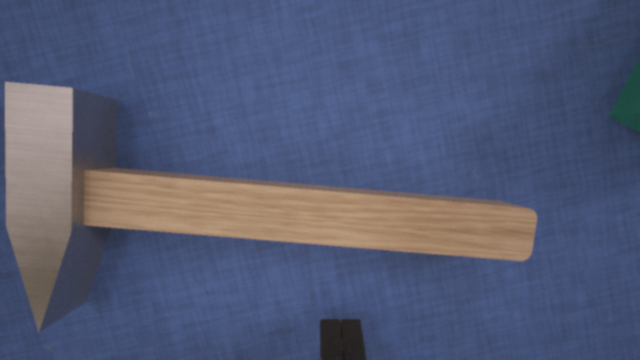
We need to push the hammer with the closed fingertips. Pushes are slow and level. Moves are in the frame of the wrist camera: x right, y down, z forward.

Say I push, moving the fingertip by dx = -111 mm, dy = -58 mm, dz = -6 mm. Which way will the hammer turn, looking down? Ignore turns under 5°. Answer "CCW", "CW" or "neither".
neither
